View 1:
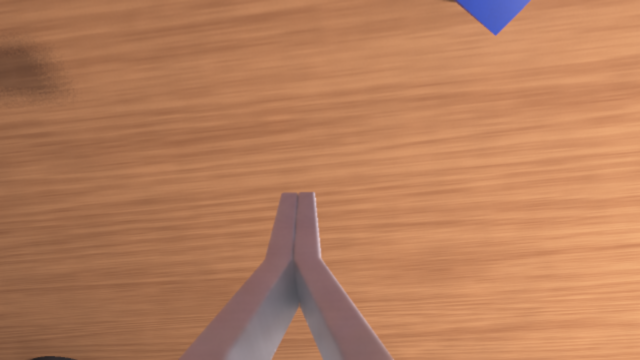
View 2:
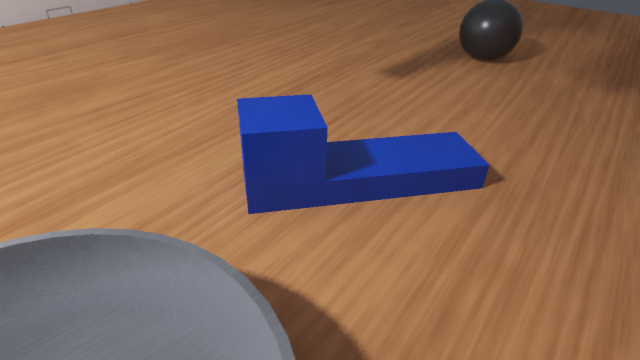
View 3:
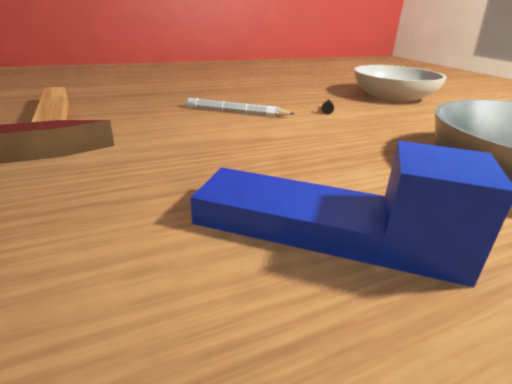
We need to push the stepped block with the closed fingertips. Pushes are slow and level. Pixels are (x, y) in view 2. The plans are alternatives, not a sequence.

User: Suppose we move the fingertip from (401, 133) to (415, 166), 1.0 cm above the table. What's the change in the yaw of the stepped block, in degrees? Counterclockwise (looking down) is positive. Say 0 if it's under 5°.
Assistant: -24

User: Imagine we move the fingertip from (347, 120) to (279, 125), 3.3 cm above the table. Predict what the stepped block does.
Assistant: It slides, and turns counterclockwise by about 20° (seen from above).

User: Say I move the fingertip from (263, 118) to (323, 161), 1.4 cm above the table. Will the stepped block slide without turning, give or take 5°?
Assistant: No.

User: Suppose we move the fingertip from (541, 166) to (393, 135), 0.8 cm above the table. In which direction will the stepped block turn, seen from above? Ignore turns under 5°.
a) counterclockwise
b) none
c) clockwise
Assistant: a

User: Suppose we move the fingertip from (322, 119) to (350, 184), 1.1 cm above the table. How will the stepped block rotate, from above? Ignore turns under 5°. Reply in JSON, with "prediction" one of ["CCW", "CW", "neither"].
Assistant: {"prediction": "CW"}

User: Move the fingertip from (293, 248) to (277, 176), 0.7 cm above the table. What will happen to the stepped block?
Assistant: It slides, and turns clockwise by about 30° (seen from above).

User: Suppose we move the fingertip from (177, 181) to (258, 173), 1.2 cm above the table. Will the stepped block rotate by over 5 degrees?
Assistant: No

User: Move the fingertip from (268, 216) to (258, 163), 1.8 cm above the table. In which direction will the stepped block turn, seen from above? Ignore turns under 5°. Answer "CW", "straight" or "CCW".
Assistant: CW

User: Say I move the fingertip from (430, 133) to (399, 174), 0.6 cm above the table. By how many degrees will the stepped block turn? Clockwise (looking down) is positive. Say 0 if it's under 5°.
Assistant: 29
